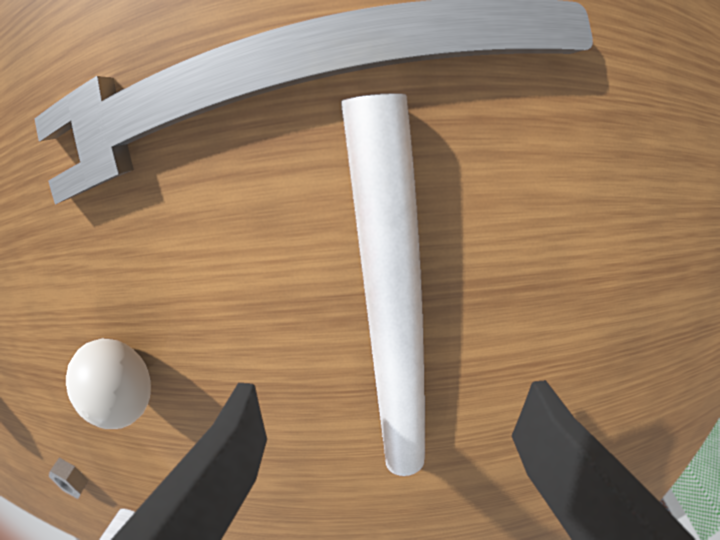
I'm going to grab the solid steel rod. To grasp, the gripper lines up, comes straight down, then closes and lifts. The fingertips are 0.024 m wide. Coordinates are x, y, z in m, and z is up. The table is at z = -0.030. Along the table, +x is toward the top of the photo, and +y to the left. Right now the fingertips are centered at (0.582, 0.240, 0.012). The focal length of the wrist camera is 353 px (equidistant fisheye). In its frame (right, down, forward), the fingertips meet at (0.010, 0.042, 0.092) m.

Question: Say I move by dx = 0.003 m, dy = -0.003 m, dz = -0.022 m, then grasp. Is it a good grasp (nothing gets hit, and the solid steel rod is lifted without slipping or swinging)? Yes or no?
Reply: No
